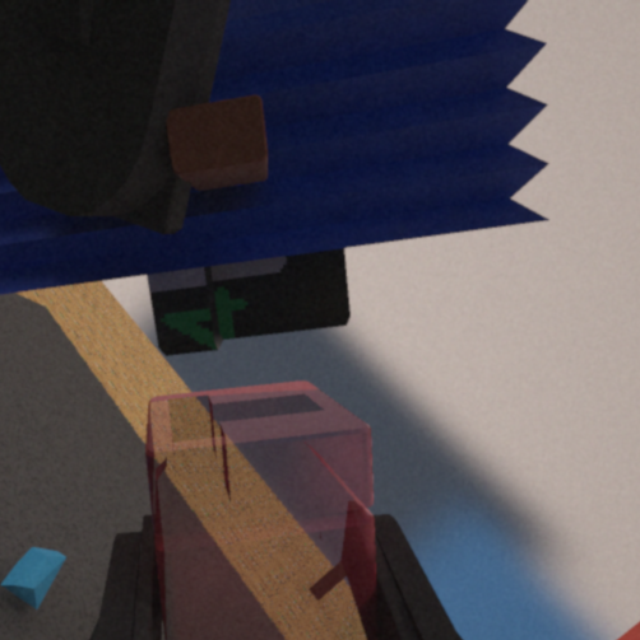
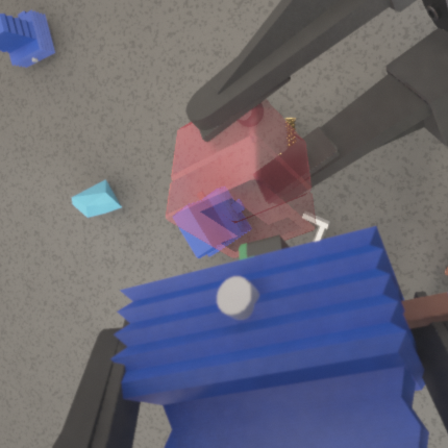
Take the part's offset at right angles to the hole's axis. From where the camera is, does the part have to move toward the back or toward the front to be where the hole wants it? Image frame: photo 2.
back

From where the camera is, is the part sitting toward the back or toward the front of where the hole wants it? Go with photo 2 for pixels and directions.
front

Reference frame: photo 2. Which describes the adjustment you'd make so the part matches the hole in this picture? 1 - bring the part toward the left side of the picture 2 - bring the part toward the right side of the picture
1

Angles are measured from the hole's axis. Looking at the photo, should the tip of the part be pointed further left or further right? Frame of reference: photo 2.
It should be pointed further right.

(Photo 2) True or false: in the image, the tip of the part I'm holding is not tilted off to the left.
False

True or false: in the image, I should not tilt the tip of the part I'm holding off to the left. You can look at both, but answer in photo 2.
True

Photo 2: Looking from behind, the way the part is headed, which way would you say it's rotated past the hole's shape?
Clockwise.

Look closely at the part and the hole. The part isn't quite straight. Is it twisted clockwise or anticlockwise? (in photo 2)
clockwise

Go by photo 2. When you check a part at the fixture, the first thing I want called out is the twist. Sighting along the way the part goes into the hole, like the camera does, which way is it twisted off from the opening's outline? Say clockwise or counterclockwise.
clockwise

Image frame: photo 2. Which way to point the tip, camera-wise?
Away from the camera.
